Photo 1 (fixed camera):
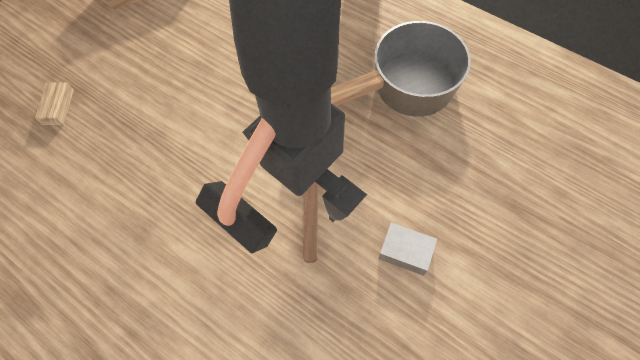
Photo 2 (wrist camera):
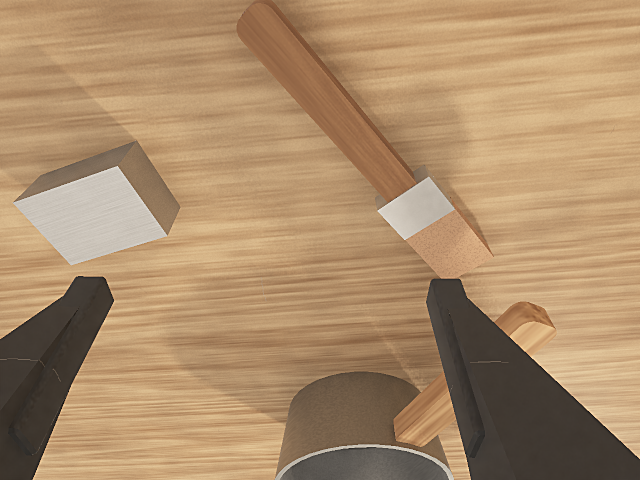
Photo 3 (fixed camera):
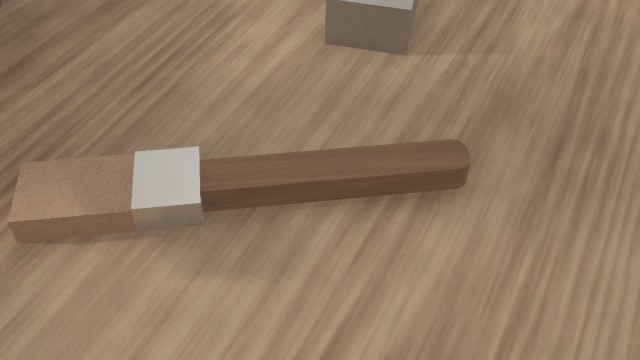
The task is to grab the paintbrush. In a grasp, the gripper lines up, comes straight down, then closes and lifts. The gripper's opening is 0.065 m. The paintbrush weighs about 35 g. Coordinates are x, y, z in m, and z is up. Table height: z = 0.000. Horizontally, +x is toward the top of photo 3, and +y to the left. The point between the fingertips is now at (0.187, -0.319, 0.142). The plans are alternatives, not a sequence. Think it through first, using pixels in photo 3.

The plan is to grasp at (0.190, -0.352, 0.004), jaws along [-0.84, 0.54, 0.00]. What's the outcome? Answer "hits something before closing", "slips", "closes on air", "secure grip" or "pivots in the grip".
Open fingertips: (430, 212) and (494, 123)
Their height above the table: 0.004 m
Way in: clear.
The fingers overlap it by 0.008 m from their tips.
They meet a corner or a slope.
That's too steep for friction to hold.
Answer: slips

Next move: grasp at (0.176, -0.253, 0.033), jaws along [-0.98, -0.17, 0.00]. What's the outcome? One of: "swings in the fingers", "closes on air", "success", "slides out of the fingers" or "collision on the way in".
Open fingertips: (217, 79) and (230, 193)
Their height above the table: 0.033 m
Way in: clear.
Between the pads: nothing. They close 0.021 m short of it.
Answer: closes on air

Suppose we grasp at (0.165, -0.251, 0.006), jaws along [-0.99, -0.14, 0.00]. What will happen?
Open fingertips: (218, 146) and (225, 267)
Their height above the table: 0.006 m
Way in: clear.
The fingers overlap it by 0.006 m from their tips.
Width at the pads: 0.017 m
Once gripped, the pads press on it head-on.
Weight: about 35 g
Center of mass: (221, 183), 0.000 m horizontally from the middle of where it's gripped
The pads can hold that.
Answer: It's held firmly, and lifts cleanly.

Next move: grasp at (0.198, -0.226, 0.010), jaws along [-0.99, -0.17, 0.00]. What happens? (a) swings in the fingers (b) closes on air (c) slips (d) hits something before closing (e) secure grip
Open fingertips: (169, 90) and (172, 192)
Their height above the table: 0.010 m
Way in: a finger hits the paintbrush at (162, 189).
Answer: d

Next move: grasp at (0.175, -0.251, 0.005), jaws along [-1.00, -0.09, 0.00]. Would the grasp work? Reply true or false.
Open fingertips: (224, 132) and (223, 247)
Their height above the table: 0.005 m
Way in: clear.
The fingers overlap it by 0.007 m from their tips.
Width at the pads: 0.017 m
Once gripped, the pads press on it head-on.
Weight: about 35 g
Center of mass: (221, 183), 0.001 m horizontally from the middle of where it's gripped
The pads can hold that.
Answer: true

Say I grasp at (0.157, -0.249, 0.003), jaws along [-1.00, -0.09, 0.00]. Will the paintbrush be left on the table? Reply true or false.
Open fingertips: (215, 164) and (213, 290)
Their height above the table: 0.003 m
Way in: clear.
The fingers overlap it by 0.009 m from their tips.
Width at the pads: 0.023 m
Once gripped, the pads press on it head-on.
Weight: about 35 g
Center of mass: (221, 183), 0.003 m horizontally from the middle of where it's gripped
The pads can hold that.
Answer: false

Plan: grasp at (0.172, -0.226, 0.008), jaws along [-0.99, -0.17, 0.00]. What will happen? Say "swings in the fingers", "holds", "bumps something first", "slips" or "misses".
Open fingertips: (160, 132) and (161, 248)
Their height above the table: 0.008 m
Way in: clear.
The fingers overlap it by 0.005 m from their tips.
Width at the pads: 0.031 m
Once gripped, the pads press on it head-on.
Weight: about 35 g
Center of mass: (221, 183), 0.024 m horizontally from the middle of where it's gripped
The pads can hold that.
Answer: holds
